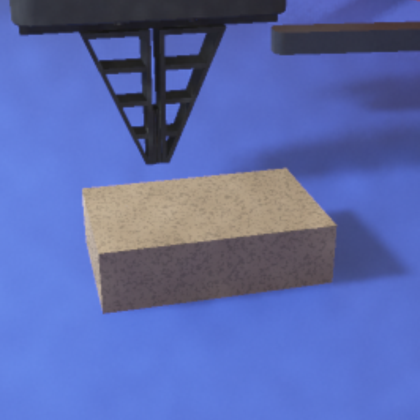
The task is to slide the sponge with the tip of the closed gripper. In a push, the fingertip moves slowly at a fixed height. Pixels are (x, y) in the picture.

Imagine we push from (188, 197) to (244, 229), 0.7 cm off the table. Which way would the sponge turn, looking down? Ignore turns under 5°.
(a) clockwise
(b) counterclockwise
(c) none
a

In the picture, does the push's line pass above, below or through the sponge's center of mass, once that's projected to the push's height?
Above it

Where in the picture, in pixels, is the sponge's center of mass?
(203, 234)

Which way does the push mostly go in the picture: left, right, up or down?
right
